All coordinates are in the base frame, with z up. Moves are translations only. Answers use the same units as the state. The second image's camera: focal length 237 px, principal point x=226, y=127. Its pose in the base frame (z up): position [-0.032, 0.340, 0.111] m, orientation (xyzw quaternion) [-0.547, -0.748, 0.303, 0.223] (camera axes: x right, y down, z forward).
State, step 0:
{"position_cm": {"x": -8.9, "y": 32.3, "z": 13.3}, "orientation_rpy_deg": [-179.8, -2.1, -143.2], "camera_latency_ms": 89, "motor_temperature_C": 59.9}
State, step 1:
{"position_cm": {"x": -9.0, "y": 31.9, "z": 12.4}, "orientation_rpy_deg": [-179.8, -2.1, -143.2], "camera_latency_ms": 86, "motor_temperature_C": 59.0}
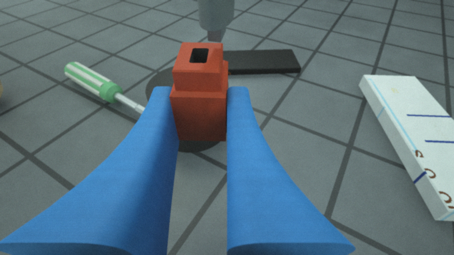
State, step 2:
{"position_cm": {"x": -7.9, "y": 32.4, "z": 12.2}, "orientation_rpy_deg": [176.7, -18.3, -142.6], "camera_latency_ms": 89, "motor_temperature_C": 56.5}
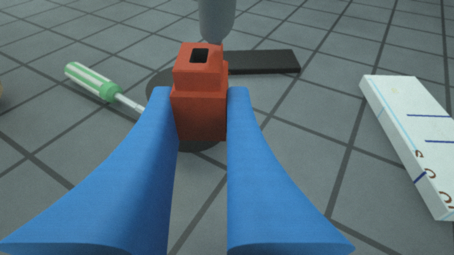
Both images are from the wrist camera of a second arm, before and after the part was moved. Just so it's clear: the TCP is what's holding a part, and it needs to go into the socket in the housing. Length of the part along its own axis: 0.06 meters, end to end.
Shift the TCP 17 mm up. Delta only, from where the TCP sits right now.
{"x": 0.0, "y": 0.0, "z": 1.7}

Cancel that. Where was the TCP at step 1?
{"x": -9.0, "y": 31.9, "z": 12.4}
